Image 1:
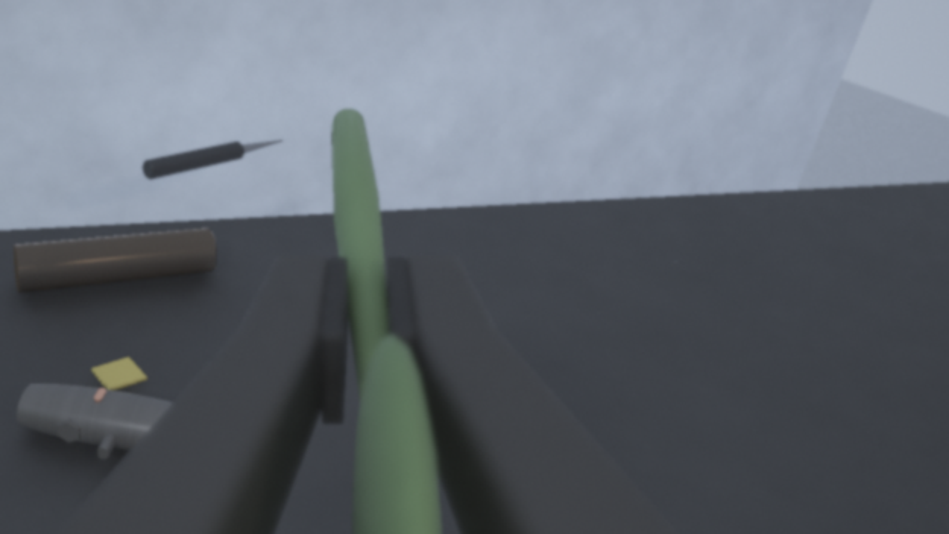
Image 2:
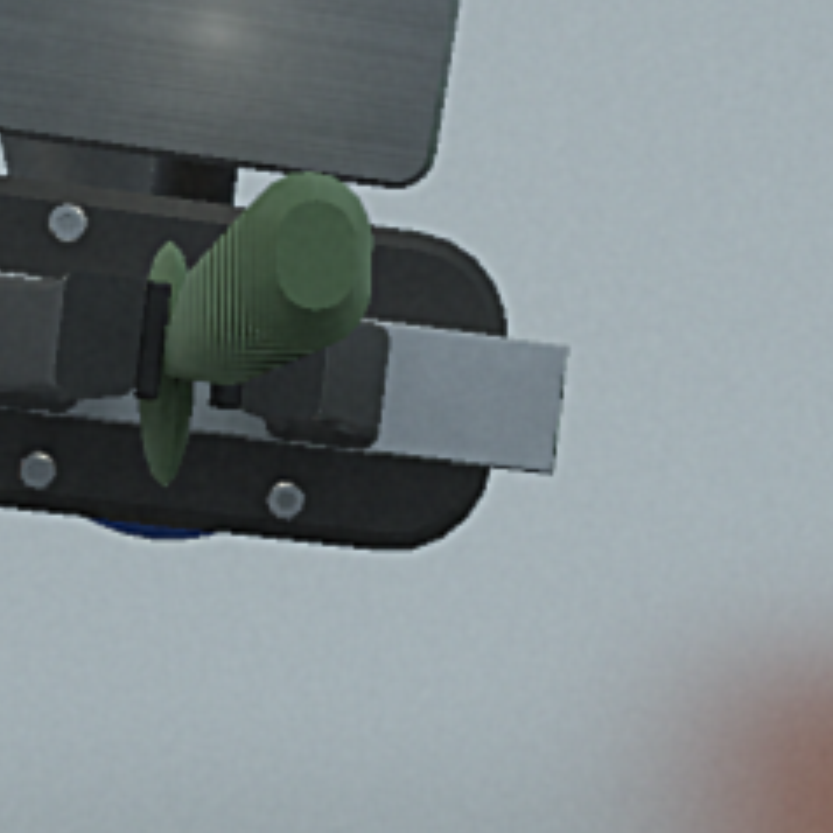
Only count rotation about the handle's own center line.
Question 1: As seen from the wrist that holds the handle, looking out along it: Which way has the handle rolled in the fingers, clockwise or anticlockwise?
clockwise
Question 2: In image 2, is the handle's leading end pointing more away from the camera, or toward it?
toward
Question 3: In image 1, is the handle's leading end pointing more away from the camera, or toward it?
away
